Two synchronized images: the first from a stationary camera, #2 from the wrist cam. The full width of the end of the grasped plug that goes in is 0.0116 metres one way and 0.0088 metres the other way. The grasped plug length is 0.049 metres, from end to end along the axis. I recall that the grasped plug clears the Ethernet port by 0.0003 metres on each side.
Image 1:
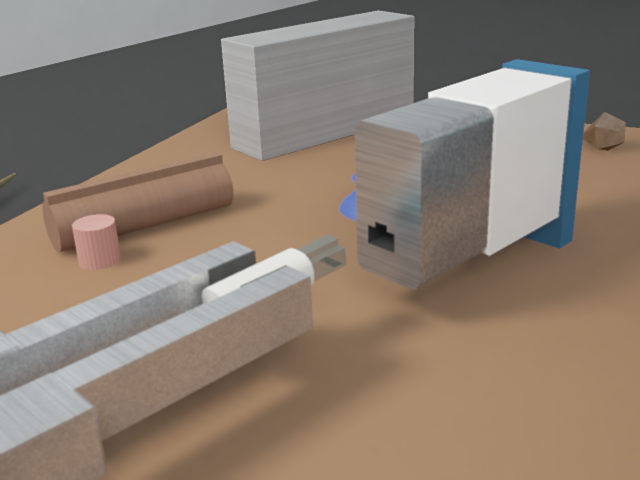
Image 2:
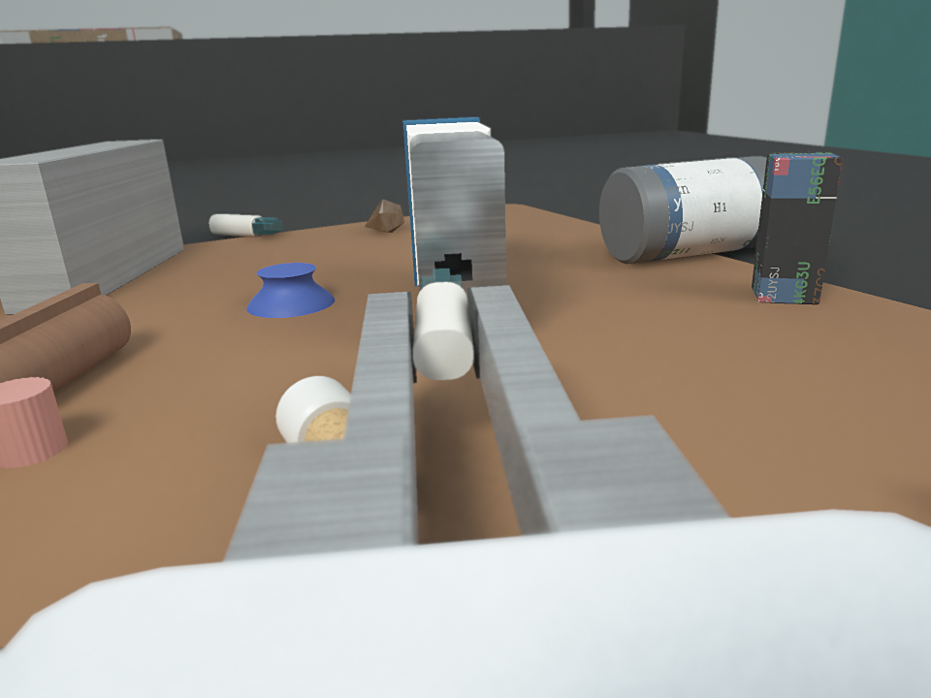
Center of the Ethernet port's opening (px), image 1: (380, 238)
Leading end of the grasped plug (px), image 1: (334, 250)
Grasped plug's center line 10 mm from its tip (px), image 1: (312, 261)
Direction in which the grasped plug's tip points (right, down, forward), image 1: [0.75, -0.36, 0.56]
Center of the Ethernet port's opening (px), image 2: (453, 271)
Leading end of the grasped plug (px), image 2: (442, 285)
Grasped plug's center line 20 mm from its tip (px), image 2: (442, 310)
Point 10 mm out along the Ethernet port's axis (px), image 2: (455, 279)
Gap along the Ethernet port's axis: 17.9 mm
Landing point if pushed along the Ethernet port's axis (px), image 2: (439, 270)
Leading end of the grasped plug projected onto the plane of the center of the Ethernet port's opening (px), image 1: (370, 234)
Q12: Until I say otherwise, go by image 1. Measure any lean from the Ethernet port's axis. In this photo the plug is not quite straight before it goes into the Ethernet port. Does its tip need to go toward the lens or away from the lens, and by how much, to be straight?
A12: Away from the lens, 4.3°
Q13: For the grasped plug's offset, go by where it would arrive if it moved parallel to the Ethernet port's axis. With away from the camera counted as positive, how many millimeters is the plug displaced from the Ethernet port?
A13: 3.7 mm
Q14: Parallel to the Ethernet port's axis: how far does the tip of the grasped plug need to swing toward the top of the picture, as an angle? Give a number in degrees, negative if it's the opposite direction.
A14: -1.2
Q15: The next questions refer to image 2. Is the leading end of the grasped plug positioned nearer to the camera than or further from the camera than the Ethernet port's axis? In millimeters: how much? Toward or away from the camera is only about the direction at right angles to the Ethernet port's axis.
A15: Nearer, 1.2 mm
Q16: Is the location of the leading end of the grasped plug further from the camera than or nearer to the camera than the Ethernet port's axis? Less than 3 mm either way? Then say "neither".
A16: neither
